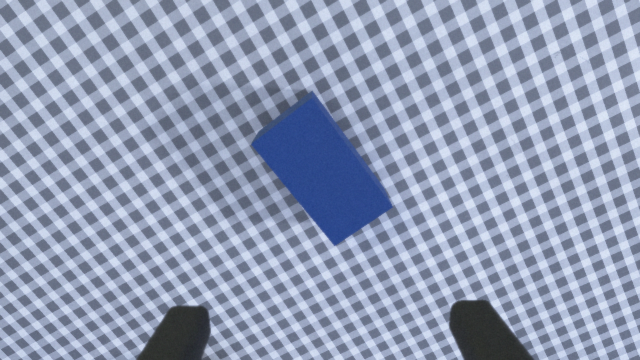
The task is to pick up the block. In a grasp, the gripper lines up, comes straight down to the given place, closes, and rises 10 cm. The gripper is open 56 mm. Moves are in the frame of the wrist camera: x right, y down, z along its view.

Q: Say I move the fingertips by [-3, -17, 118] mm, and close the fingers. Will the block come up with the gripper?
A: No.
